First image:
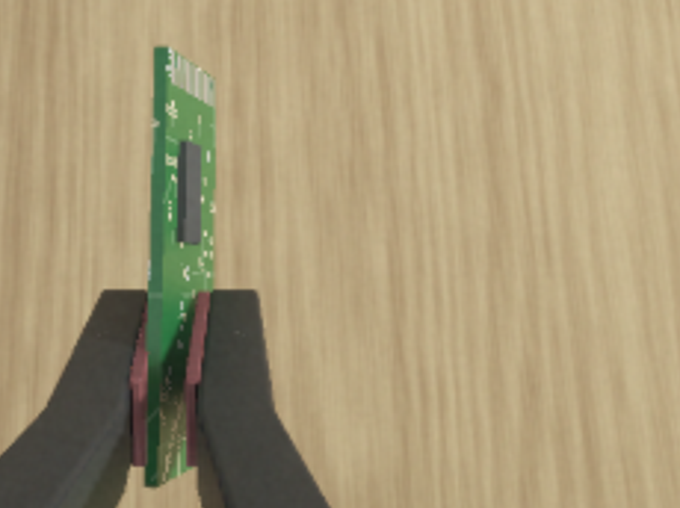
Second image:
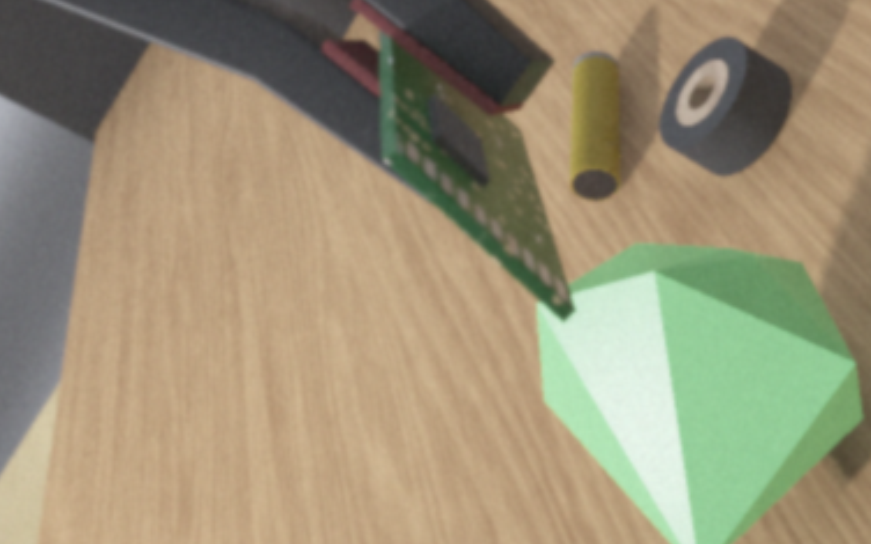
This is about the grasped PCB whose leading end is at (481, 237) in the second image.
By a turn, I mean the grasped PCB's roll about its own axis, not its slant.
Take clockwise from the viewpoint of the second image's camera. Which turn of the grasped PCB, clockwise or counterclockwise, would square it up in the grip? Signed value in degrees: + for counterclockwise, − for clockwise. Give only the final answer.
11
